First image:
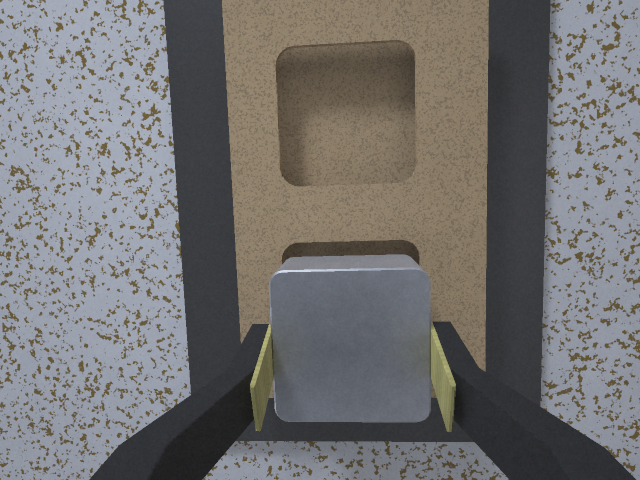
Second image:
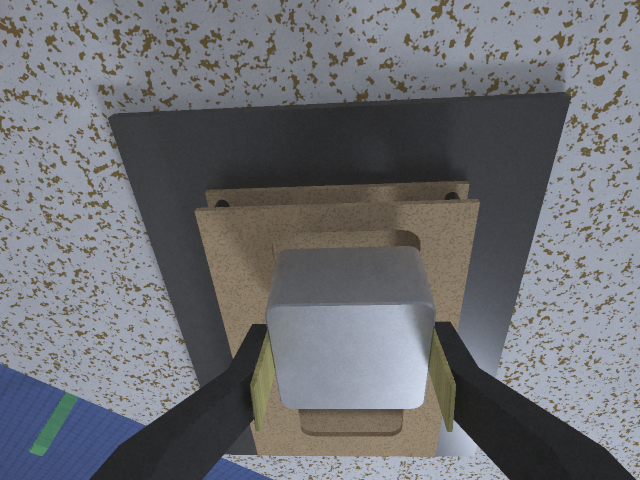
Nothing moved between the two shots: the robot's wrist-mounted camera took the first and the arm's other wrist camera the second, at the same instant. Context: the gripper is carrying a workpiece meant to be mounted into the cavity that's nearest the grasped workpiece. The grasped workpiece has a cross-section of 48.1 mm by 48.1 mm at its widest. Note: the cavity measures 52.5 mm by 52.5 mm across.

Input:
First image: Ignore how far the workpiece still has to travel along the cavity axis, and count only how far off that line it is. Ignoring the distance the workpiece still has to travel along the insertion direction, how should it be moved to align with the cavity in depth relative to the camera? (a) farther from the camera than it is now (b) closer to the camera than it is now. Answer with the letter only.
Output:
b

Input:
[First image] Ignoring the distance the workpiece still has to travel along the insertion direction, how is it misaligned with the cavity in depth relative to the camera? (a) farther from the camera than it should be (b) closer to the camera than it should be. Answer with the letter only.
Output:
a

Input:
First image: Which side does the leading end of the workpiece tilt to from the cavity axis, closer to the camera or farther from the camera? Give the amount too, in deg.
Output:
0°

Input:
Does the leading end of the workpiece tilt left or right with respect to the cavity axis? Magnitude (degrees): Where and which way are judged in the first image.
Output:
0°
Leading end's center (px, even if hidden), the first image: (349, 320)
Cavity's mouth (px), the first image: (351, 308)
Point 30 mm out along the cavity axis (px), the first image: (352, 334)
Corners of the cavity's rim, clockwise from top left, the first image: (280, 243), (419, 239), (420, 373), (286, 374)
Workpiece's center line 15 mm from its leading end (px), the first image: (349, 333)
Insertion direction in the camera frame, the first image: [0.06, -0.11, 0.99]
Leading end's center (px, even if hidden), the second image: (349, 301)
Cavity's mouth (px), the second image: (346, 289)
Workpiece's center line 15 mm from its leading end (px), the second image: (349, 332)
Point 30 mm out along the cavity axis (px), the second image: (347, 351)
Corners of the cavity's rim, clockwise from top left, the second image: (269, 233), (422, 229), (412, 337), (285, 338)
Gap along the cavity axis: 8.6 mm
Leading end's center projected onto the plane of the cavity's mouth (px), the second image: (348, 285)
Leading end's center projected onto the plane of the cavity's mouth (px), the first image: (349, 313)
